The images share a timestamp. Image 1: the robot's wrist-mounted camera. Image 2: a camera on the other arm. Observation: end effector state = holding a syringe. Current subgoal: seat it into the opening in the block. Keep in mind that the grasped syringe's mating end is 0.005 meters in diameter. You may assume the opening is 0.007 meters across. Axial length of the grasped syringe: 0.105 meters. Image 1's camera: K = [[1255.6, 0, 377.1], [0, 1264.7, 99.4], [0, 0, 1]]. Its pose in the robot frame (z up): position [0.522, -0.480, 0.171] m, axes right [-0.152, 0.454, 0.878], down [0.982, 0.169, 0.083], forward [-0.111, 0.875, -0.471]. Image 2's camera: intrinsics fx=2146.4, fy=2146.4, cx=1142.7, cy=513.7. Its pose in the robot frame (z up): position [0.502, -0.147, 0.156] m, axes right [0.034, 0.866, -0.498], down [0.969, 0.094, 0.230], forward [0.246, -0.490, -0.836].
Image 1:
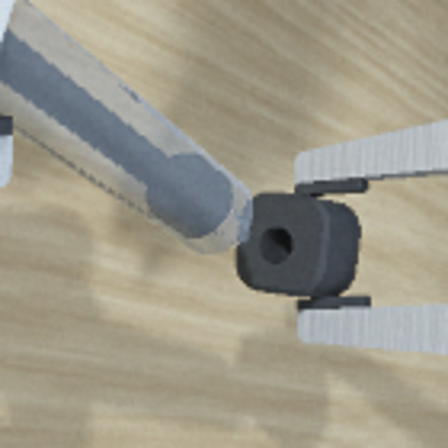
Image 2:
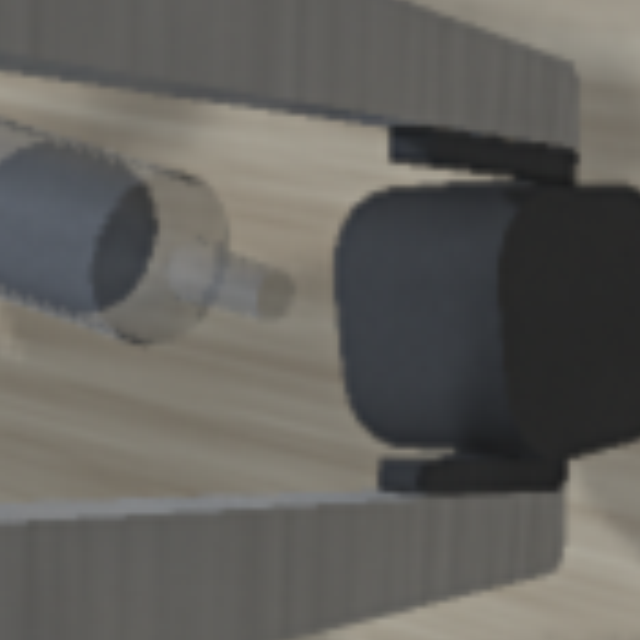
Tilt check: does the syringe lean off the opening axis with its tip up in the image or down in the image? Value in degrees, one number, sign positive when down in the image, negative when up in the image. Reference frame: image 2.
13

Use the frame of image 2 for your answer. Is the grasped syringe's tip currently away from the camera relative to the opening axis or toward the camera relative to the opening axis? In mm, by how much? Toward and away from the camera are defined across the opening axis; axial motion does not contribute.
Toward, 1 mm

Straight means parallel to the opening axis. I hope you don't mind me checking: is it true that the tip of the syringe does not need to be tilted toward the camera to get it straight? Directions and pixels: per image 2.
No

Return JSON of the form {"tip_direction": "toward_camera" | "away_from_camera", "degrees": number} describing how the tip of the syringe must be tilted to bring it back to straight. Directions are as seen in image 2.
{"tip_direction": "toward_camera", "degrees": 5}

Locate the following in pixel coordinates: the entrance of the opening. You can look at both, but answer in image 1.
x=276, y=245

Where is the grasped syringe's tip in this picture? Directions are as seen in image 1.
x=240, y=233

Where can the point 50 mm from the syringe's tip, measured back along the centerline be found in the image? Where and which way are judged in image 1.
x=107, y=133

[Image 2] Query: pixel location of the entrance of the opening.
x=430, y=318

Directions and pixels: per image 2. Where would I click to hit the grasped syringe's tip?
x=275, y=296

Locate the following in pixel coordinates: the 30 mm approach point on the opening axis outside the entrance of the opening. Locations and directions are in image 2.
x=148, y=304

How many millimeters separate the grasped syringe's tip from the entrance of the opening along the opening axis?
15 mm

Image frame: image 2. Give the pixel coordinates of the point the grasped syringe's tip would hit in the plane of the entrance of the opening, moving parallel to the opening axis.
x=426, y=302

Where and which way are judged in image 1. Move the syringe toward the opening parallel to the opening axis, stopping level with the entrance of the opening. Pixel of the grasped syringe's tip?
x=278, y=238

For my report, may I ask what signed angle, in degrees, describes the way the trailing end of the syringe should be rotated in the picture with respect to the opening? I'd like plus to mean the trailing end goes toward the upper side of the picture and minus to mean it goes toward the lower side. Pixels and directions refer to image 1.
-13°

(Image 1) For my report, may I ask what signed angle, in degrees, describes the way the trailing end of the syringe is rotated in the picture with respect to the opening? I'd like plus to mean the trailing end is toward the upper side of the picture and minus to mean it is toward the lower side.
+13°
